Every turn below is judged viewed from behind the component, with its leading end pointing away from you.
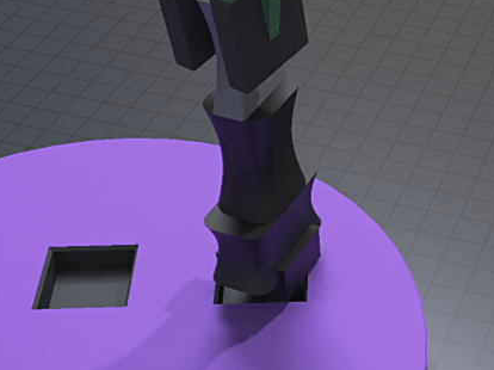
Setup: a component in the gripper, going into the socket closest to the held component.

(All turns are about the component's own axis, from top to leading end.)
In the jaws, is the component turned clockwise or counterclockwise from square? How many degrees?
Counterclockwise, 12.4 degrees
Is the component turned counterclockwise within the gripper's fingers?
Yes
